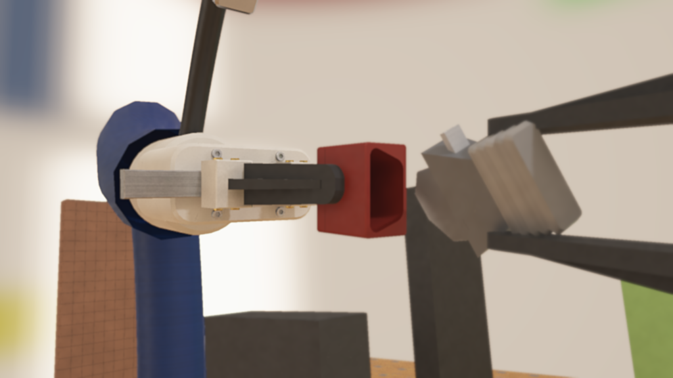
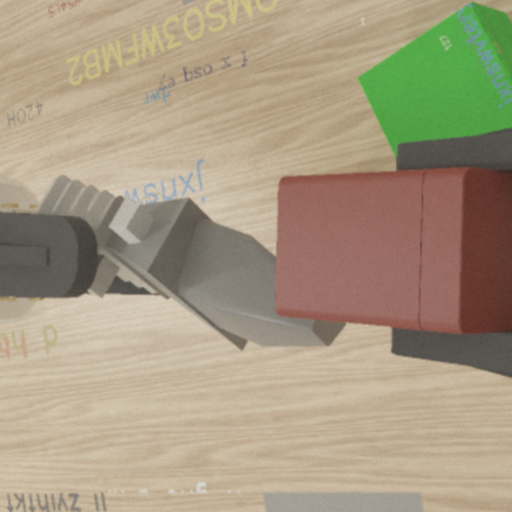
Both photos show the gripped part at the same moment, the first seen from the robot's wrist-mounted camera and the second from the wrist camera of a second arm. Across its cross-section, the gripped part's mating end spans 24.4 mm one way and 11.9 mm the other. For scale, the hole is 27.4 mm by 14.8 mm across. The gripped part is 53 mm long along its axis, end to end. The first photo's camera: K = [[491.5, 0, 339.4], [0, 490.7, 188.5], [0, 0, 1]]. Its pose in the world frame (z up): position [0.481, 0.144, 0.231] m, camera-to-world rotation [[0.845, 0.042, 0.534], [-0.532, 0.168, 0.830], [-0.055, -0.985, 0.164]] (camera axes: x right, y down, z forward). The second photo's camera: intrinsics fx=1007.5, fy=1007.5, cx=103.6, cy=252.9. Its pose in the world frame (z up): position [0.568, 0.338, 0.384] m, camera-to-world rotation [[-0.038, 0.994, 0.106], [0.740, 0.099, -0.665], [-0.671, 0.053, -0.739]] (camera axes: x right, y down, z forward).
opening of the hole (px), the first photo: [387, 190]
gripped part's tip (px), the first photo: [427, 203]
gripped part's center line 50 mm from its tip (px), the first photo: [537, 178]
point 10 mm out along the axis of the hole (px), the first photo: [408, 190]
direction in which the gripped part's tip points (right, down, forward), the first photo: [-0.35, 0.14, 0.92]
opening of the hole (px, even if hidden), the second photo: [349, 247]
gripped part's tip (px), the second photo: [327, 324]
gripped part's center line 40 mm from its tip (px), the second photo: [135, 246]
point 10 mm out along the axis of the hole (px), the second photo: [295, 246]
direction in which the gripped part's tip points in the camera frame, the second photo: [0.70, 0.30, -0.65]
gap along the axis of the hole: 7.2 mm
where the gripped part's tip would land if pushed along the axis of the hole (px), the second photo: [367, 328]
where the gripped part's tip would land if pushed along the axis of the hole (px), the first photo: [412, 202]
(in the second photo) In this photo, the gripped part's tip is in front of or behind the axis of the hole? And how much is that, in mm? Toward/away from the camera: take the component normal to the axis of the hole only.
behind, 5.0 mm
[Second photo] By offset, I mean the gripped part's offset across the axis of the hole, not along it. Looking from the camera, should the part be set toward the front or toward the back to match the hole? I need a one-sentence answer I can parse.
It should be set toward the front.
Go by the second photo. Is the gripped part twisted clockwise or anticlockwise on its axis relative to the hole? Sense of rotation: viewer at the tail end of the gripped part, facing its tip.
anticlockwise
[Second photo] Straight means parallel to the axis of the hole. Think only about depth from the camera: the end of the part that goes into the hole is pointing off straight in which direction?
Away from the camera
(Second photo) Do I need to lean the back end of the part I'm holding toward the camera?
No.
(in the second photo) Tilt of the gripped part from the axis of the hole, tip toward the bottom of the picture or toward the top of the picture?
down
